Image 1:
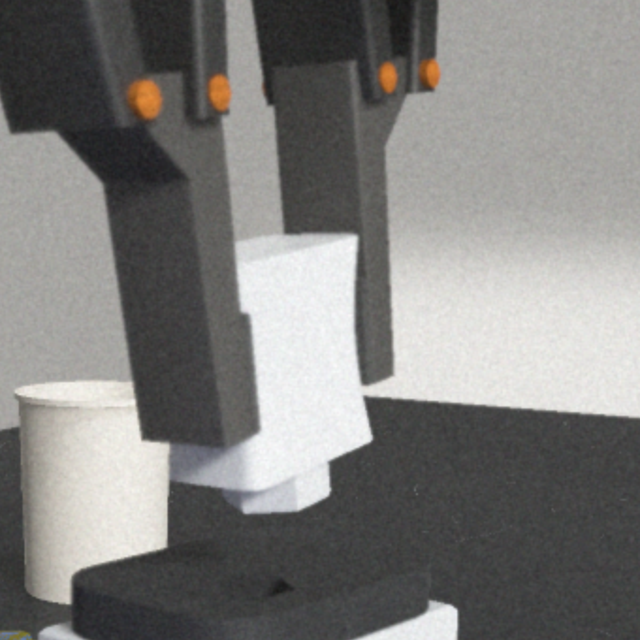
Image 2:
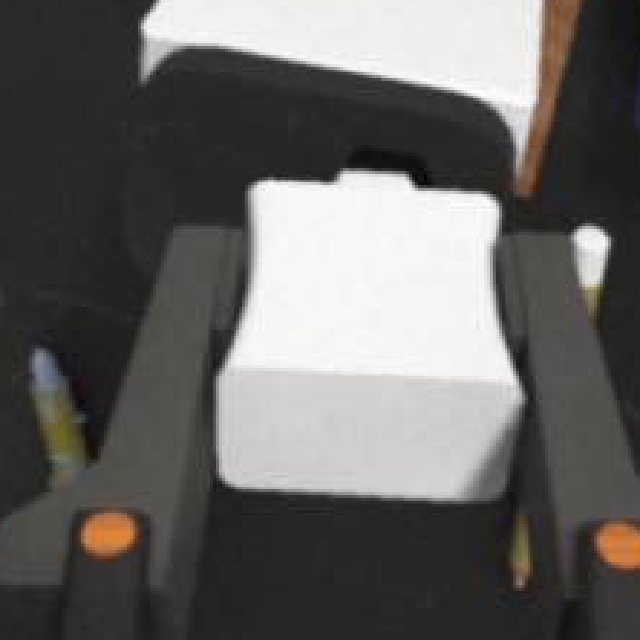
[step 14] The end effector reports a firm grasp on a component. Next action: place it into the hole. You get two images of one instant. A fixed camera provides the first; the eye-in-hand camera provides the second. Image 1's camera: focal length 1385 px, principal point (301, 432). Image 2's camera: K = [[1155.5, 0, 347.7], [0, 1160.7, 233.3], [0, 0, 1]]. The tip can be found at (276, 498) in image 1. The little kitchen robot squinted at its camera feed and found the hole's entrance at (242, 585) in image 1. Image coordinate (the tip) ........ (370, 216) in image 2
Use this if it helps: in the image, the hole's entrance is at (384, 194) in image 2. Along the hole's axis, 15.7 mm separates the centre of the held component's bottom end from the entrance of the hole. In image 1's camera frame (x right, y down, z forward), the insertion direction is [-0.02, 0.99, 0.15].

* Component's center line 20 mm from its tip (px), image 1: (265, 378)
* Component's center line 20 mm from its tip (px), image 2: (368, 312)
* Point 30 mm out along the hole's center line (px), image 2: (354, 319)
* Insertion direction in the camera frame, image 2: [0.16, -0.58, 0.80]
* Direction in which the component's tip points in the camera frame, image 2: [0.03, -0.61, 0.79]
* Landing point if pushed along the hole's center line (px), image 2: (385, 157)
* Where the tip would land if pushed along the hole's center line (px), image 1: (275, 592)
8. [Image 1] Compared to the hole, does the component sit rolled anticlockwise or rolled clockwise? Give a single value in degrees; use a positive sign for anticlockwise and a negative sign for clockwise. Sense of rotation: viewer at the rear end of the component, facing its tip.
3.5
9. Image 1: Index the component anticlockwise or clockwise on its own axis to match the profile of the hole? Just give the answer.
Clockwise
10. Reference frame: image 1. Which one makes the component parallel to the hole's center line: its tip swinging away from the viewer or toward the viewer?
Toward
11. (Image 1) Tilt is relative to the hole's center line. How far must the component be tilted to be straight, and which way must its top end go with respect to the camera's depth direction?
5.2 degrees, top end away from the camera
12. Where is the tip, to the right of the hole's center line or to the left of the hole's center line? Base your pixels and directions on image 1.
Right
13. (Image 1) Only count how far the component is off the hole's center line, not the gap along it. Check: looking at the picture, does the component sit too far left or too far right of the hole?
Too far right
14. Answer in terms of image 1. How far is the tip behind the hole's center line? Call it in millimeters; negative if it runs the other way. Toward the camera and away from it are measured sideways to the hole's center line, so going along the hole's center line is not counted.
-3.8
